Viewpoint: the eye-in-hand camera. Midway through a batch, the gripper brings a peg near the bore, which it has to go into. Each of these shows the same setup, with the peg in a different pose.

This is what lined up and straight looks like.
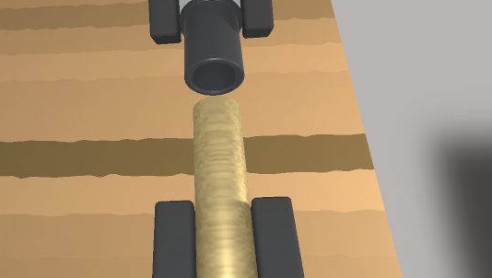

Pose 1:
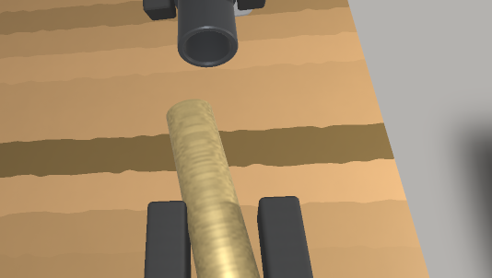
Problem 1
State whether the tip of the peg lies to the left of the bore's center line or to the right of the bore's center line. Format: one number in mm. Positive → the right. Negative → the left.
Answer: -5.8
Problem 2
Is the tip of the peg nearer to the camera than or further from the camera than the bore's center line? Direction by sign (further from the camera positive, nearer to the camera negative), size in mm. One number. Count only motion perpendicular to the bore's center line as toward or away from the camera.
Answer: 6.5
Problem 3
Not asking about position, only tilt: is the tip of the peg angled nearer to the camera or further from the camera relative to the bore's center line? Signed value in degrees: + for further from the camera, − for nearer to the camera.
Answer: 1

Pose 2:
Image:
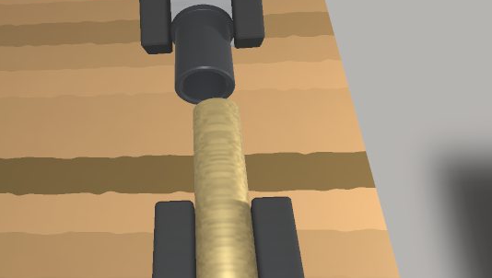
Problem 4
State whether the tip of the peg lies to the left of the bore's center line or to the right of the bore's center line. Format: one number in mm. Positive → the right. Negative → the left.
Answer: 2.8
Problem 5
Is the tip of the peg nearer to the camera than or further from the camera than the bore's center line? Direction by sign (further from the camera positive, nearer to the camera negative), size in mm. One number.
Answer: 0.9
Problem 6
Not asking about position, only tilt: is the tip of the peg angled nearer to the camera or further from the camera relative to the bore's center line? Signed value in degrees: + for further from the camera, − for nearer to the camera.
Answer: 0

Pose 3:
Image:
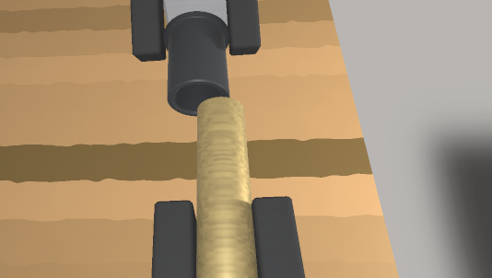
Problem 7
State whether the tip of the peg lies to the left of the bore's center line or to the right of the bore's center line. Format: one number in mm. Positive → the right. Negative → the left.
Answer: 5.9
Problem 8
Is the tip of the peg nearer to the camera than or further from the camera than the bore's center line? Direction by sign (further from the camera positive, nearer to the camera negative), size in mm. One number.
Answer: 1.1
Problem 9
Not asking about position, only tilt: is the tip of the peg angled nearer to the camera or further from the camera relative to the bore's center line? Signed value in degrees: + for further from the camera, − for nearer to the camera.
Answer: 1

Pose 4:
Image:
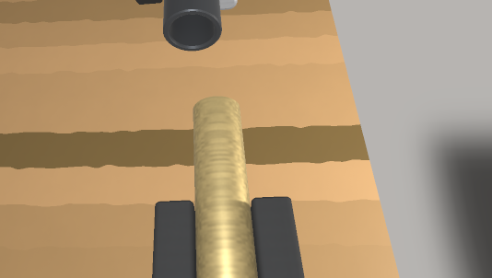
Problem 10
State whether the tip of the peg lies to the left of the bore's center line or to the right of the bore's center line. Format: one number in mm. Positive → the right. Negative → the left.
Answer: 5.7
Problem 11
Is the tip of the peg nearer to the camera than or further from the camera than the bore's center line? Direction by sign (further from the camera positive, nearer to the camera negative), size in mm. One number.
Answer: 7.0
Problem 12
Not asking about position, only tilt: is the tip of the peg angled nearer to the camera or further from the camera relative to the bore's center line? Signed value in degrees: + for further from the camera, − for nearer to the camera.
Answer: 0

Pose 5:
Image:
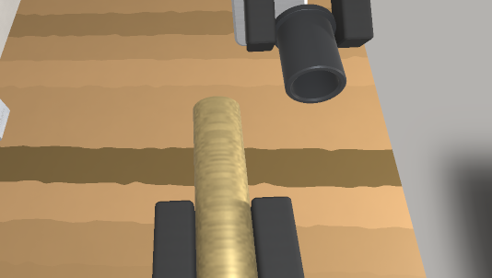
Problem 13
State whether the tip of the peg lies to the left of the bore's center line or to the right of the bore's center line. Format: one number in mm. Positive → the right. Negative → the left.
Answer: -27.8
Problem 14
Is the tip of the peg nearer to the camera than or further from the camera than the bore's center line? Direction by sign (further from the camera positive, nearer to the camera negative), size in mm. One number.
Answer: -8.9
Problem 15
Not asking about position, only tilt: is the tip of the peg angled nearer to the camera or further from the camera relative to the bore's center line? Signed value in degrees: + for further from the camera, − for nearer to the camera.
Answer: -2

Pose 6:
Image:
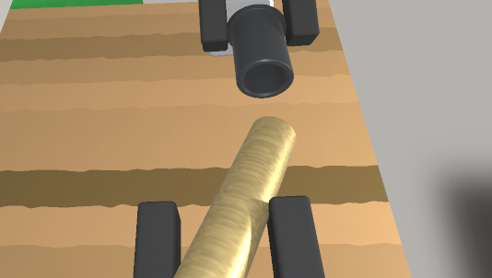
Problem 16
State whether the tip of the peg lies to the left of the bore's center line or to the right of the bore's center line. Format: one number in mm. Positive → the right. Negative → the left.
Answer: -0.4
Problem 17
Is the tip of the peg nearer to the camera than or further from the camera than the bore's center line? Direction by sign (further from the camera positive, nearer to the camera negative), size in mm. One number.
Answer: 3.0
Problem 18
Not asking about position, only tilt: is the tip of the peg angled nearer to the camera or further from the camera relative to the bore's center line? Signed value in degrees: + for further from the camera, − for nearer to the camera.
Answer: 18

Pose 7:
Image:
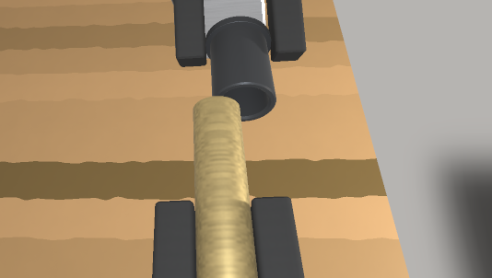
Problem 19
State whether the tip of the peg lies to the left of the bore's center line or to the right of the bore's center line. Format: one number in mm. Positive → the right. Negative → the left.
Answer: -7.6
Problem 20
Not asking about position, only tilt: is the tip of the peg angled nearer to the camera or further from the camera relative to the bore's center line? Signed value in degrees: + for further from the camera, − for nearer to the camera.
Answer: -3
